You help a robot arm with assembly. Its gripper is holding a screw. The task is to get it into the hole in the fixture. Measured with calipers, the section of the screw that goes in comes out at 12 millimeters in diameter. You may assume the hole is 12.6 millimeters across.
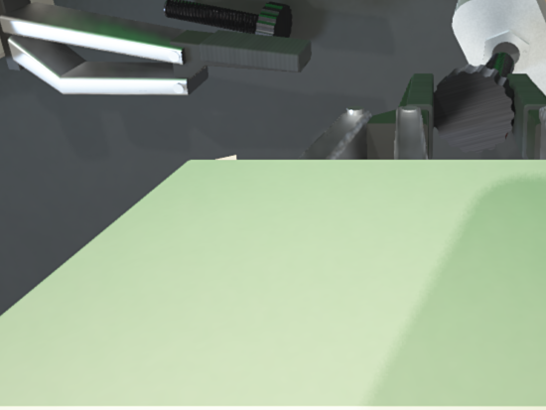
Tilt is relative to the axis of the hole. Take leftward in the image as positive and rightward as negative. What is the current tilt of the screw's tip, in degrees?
-8°
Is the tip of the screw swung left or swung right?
It's swung right.
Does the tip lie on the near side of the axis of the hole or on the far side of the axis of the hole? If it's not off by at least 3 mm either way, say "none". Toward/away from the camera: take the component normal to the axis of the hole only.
Far side
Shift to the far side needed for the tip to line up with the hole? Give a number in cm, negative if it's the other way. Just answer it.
-0.36
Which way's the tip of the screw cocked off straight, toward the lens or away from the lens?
Away
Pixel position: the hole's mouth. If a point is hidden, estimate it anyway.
(505, 54)
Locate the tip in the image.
(502, 64)
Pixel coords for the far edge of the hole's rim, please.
(505, 67)
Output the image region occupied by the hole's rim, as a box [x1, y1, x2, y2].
[492, 41, 520, 67]
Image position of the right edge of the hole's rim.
(520, 55)
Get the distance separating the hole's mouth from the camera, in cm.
23.9 cm
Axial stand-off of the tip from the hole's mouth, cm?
0.27 cm
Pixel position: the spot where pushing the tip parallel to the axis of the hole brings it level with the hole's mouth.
(502, 61)
